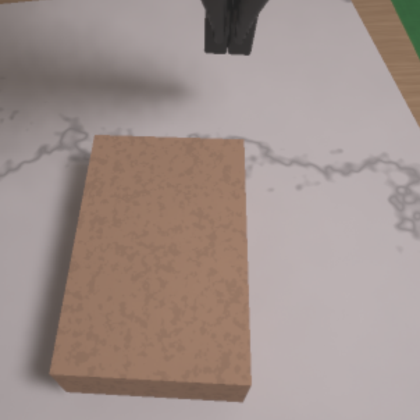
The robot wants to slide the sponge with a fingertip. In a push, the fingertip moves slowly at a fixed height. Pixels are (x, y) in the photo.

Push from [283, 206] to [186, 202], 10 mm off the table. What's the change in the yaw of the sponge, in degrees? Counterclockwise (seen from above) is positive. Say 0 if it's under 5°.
22
